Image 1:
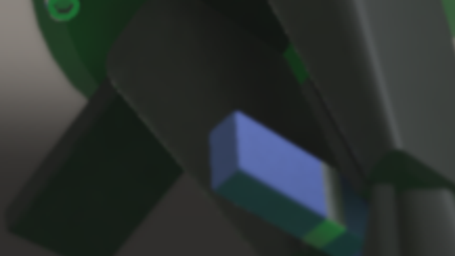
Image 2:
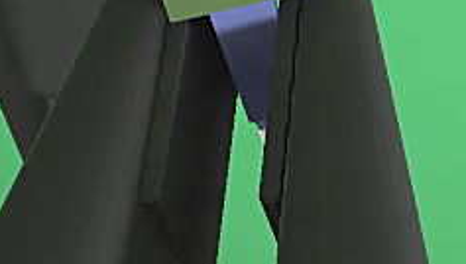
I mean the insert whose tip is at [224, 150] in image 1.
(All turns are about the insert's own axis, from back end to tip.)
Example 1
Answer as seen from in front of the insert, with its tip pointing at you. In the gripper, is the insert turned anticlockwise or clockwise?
clockwise
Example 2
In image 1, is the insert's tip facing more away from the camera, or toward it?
toward
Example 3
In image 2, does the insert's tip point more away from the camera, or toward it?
away
